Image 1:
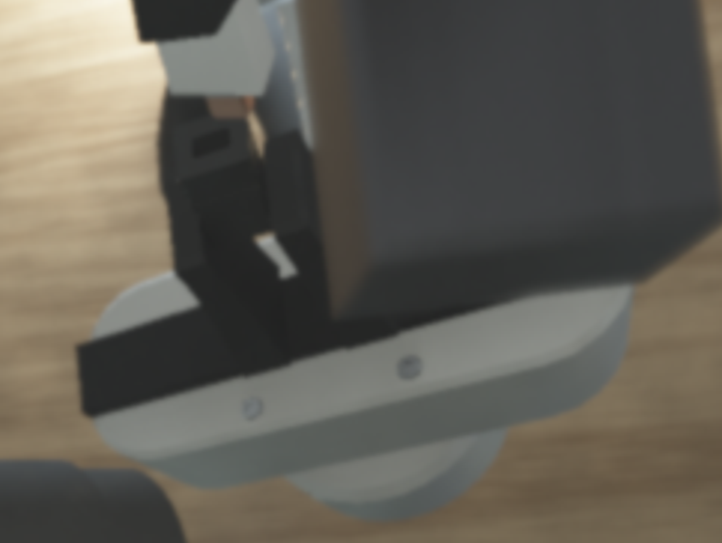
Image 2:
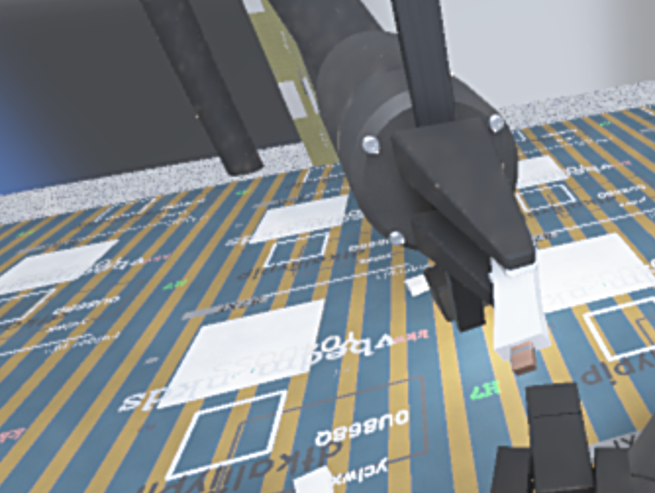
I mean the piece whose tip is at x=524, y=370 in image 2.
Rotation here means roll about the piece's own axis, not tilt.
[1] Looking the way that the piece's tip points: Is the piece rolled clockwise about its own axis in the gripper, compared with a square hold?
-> yes
